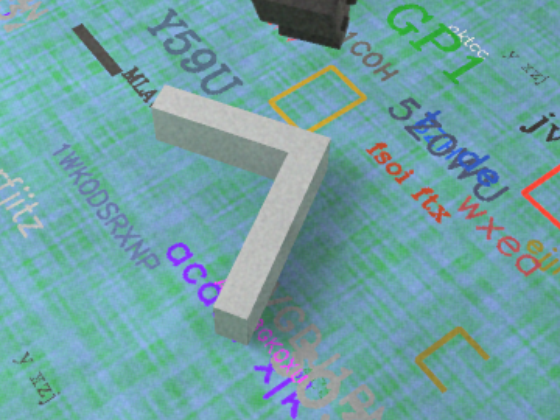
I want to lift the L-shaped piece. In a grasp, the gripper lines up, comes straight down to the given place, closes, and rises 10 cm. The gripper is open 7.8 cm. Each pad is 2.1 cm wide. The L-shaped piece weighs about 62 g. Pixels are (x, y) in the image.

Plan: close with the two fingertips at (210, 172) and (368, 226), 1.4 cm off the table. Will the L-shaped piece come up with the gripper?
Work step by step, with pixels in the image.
Way in: clear.
The fingers overlap it by 1.2 cm from their tips.
Width at the pads: 1.4 cm
Once gripped, the pads press on it head-on.
Weight: about 62 g
Center of mass: (253, 190), 1.8 cm horizontally from the middle of where it's gripped
The pads can hold that.
Answer: Yes
